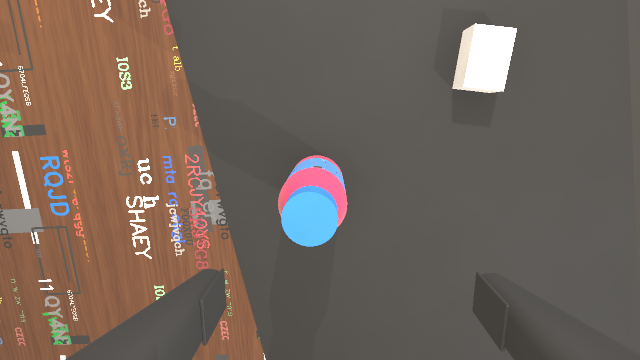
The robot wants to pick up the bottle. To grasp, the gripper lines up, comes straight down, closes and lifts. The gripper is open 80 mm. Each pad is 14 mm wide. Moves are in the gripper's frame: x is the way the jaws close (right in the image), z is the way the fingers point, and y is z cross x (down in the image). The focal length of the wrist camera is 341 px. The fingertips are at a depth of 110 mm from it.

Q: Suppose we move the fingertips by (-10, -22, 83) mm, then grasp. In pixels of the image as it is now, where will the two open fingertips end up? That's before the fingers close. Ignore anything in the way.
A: (251, 174) and (396, 174)

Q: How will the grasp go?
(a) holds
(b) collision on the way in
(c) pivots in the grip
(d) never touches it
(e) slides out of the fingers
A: e
